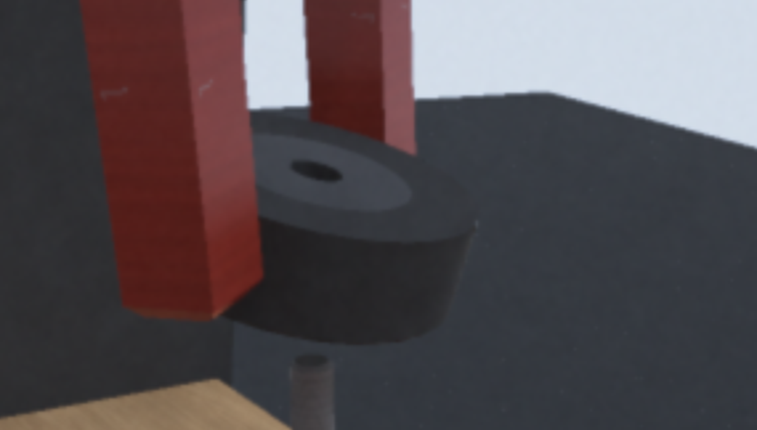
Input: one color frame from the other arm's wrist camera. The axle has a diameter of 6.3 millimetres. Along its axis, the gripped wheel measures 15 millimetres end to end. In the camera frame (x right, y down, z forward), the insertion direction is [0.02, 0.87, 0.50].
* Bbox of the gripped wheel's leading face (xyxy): [131, 205, 449, 347]

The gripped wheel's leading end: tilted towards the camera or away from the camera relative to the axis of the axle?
Away

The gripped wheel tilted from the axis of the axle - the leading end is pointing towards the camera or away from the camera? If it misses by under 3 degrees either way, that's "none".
Away
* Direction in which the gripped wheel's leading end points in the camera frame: [-0.22, 0.81, 0.55]
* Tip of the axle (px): (311, 360)

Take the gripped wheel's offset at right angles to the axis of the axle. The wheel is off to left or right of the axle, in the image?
Left

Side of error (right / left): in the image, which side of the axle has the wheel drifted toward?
Left
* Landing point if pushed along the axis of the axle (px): (294, 346)

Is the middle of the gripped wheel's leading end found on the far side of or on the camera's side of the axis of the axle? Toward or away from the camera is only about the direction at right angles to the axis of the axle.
Far side
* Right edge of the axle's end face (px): (328, 359)
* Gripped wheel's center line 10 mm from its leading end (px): (308, 203)

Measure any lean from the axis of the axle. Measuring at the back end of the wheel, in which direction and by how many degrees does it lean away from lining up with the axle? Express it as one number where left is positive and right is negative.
-14°

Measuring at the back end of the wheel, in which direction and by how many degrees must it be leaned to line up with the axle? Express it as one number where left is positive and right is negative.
+14°
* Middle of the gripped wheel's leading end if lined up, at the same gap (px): (310, 282)
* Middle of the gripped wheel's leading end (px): (292, 270)
